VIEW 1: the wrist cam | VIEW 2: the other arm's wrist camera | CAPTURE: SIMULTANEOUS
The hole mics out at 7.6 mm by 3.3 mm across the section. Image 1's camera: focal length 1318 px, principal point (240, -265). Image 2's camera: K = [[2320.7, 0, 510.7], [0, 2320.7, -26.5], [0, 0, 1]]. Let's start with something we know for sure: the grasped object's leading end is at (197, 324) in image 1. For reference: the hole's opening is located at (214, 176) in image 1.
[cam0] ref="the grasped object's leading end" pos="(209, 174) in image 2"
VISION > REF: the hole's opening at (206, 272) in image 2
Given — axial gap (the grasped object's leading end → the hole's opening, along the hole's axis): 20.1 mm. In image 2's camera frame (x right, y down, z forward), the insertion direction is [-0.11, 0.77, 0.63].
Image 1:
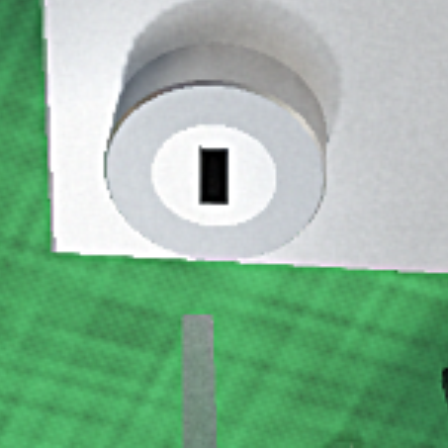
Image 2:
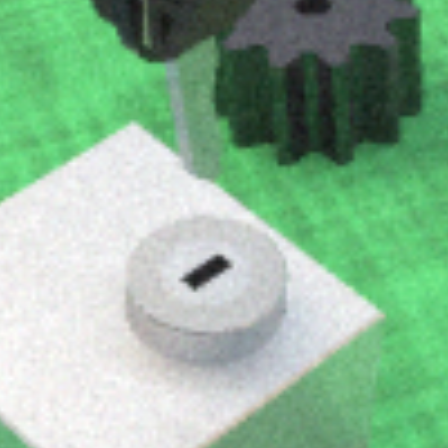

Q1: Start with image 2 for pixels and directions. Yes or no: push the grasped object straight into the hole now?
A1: No. Swing the grasped object's back end 8 degrees right, pivoting on its leading end. Then slide it straight in.
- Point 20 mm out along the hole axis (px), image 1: (197, 326)
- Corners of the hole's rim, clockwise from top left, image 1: (199, 145), (230, 147), (229, 206), (198, 204)
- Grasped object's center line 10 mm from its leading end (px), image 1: (199, 408)
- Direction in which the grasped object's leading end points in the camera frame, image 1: [-0.04, -0.27, 0.96]
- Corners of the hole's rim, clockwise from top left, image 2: (179, 279), (218, 252), (234, 265), (195, 291)
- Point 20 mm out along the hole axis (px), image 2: (211, 174)
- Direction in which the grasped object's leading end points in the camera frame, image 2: [0.03, 0.76, 0.65]
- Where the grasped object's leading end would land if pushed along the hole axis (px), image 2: (205, 273)
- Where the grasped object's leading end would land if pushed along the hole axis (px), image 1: (214, 174)

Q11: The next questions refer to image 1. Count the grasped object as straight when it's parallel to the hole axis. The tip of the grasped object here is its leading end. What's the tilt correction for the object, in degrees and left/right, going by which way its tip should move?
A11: 5° right

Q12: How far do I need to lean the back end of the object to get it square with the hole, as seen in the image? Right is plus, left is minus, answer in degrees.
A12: -5°
